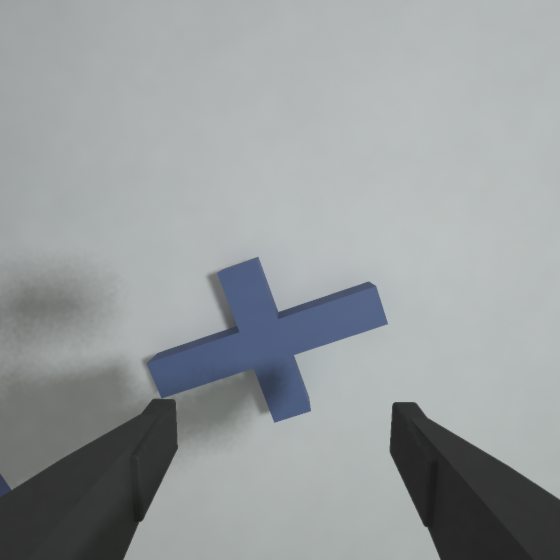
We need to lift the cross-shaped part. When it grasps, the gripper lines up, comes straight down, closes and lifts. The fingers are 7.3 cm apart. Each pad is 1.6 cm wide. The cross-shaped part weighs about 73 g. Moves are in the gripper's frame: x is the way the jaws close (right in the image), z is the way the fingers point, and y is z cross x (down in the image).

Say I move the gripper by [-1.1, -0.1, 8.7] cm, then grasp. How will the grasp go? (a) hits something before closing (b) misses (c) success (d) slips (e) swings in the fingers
a
